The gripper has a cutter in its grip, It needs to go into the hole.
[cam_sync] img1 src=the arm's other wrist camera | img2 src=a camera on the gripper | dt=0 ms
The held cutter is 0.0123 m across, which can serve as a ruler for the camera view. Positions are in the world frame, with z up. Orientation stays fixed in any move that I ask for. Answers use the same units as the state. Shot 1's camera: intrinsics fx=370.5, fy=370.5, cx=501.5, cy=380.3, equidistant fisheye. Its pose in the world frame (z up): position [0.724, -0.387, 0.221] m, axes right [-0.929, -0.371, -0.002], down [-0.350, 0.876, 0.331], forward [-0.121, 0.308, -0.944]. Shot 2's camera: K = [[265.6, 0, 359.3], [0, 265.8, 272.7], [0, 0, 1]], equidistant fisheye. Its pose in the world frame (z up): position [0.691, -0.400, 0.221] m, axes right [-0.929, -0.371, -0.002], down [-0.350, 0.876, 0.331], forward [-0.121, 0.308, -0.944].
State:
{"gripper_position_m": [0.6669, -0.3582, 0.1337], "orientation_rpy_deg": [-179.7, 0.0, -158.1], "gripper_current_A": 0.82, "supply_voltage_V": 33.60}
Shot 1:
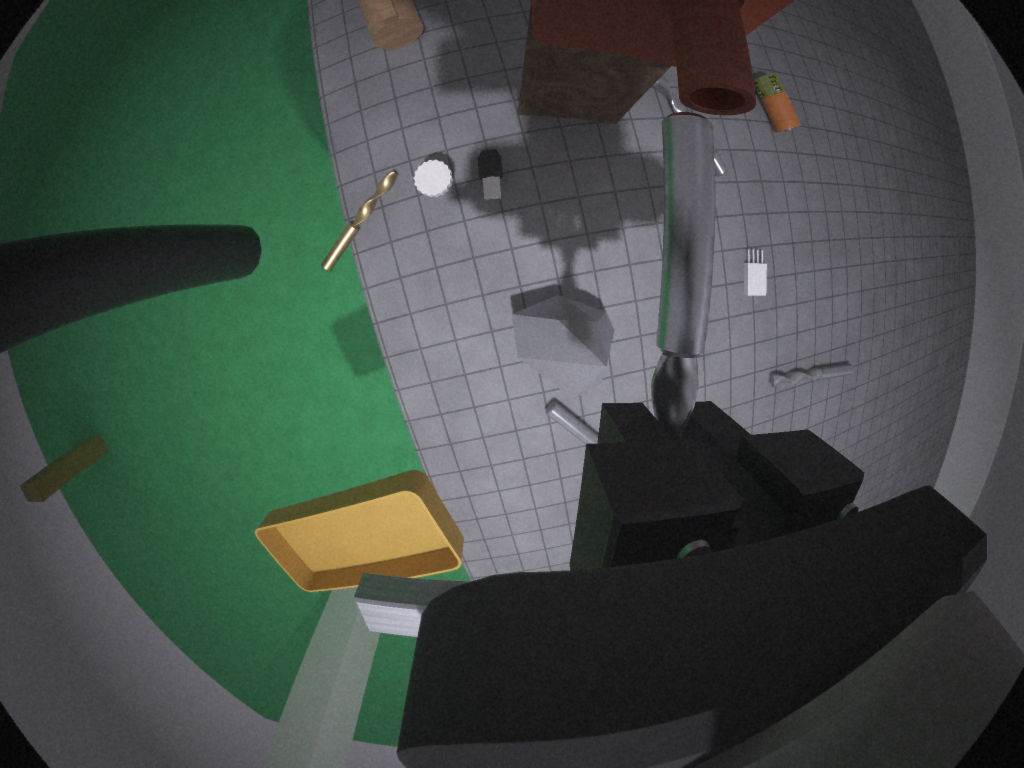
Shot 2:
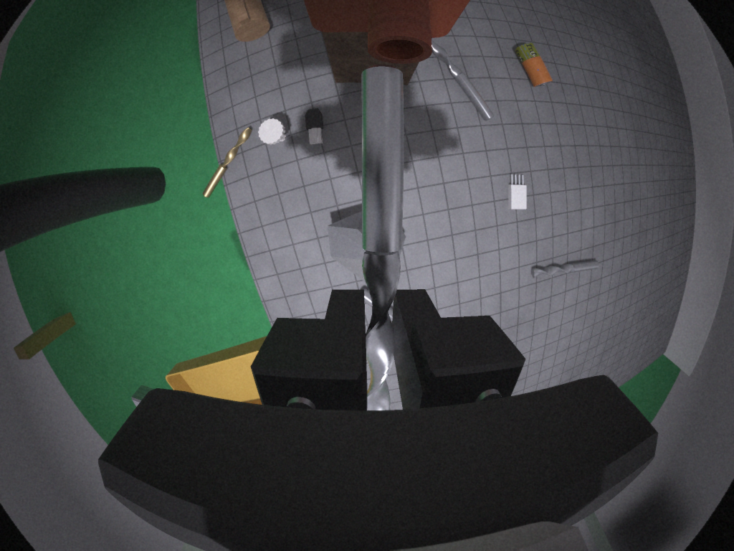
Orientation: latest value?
[-179.7, 0.0, -158.1]
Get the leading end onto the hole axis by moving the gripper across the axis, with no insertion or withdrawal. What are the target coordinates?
[0.6629, -0.3597, 0.1415]
